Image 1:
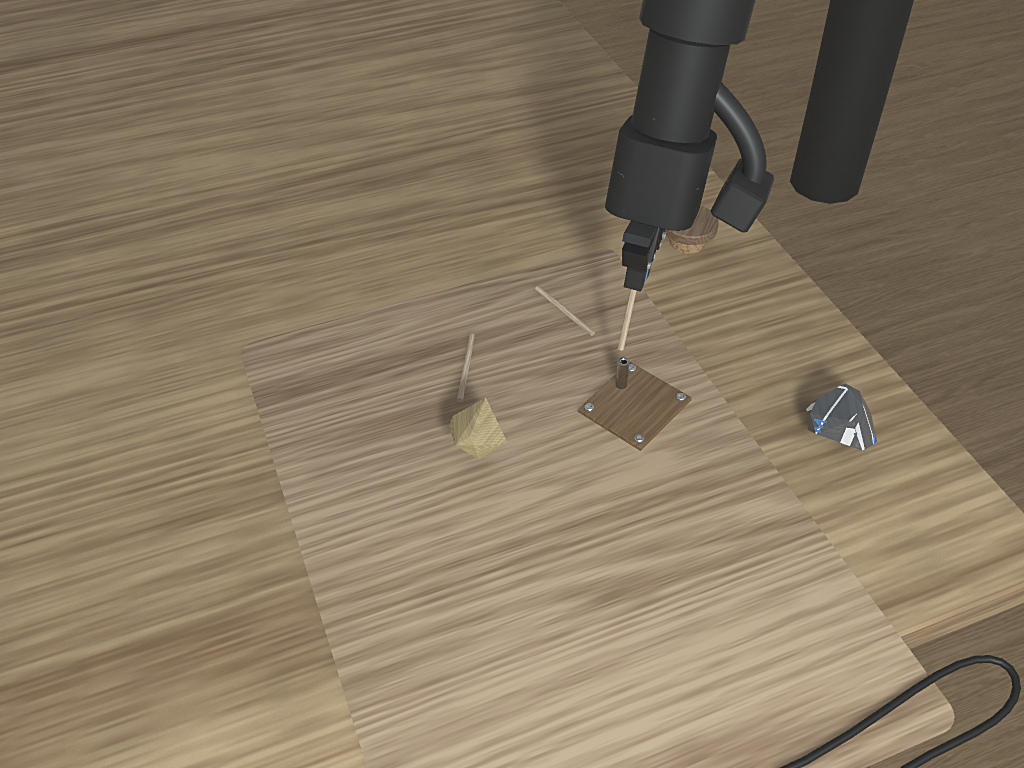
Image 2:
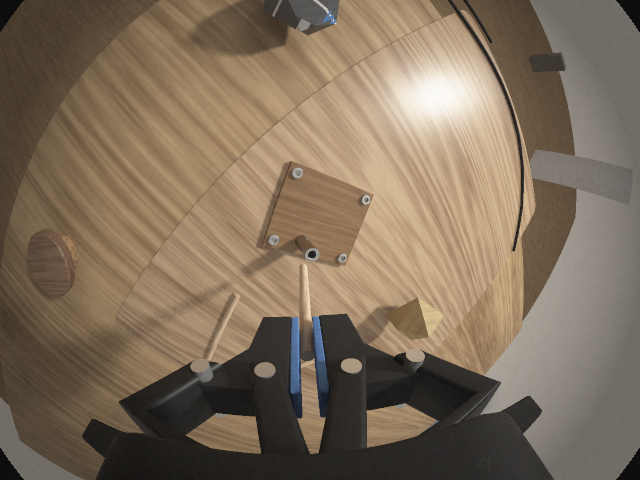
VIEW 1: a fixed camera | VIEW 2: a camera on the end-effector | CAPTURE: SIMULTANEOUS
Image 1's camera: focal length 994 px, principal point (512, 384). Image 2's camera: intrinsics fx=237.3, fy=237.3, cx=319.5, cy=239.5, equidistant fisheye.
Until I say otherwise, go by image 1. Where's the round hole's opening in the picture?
(623, 361)
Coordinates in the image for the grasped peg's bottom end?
(620, 348)
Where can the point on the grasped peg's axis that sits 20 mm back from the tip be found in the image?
(626, 323)
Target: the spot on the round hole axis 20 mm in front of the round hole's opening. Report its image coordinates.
(626, 340)
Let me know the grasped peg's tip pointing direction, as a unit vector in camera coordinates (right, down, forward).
[-0.12, 0.82, 0.56]
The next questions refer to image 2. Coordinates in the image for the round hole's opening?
(312, 255)
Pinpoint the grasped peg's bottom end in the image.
(303, 267)
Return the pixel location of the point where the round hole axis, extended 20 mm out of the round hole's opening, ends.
(325, 270)
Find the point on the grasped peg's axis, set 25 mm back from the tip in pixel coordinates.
(304, 290)
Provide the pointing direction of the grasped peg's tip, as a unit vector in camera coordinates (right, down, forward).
[-0.08, -0.28, 0.96]
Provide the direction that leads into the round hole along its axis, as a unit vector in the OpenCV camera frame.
[-0.33, -0.31, 0.89]
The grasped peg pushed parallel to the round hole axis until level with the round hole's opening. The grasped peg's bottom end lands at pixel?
(300, 263)
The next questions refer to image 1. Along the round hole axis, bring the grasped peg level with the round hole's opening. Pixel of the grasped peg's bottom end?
(620, 353)
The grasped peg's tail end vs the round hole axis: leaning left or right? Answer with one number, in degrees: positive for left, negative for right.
-5
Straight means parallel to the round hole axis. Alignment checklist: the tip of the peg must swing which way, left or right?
right
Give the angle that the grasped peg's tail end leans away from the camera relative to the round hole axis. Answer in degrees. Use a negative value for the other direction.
14
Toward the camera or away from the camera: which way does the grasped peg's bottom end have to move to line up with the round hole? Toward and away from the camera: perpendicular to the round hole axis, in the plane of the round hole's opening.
Toward
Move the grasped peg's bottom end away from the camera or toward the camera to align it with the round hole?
Toward
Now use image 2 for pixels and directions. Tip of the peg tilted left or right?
Right
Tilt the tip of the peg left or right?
Left
